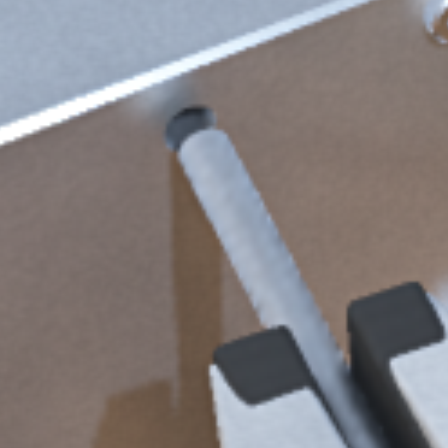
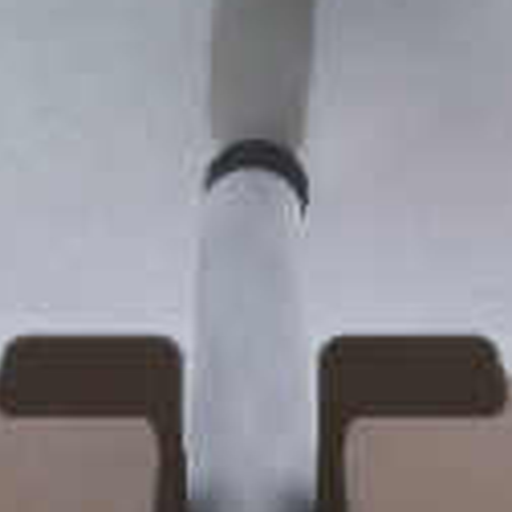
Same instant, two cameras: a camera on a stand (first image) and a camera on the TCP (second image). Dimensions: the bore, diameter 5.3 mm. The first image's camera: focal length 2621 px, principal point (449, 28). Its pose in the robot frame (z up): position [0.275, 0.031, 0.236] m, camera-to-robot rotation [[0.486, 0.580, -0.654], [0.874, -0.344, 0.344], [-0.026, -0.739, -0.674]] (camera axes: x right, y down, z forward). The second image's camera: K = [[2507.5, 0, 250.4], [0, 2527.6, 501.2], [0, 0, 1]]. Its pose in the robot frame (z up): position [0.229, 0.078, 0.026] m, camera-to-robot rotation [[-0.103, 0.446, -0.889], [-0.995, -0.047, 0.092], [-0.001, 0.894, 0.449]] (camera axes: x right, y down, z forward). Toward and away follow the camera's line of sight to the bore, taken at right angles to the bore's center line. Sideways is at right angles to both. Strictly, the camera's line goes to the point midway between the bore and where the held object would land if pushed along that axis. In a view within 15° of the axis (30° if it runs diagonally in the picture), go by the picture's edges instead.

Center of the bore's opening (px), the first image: (190, 128)
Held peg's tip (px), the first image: (204, 149)
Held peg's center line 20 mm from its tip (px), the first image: (281, 298)
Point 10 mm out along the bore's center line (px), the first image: (237, 196)
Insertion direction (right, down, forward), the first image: [-0.49, -0.58, 0.65]
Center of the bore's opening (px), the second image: (256, 190)
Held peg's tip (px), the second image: (250, 217)
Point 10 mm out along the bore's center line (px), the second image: (234, 264)
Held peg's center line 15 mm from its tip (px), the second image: (250, 344)
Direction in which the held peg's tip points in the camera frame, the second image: [0.00, -0.46, 0.89]
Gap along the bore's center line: 3.3 mm
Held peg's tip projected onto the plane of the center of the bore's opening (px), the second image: (257, 194)
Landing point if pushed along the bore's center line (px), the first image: (189, 127)
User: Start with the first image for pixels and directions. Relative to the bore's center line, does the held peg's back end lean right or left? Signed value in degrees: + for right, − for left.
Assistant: -5
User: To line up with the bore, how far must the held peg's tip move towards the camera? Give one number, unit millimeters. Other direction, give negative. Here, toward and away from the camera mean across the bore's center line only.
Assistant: -0.2
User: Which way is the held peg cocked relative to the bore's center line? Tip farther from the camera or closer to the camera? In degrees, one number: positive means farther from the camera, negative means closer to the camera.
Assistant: 3
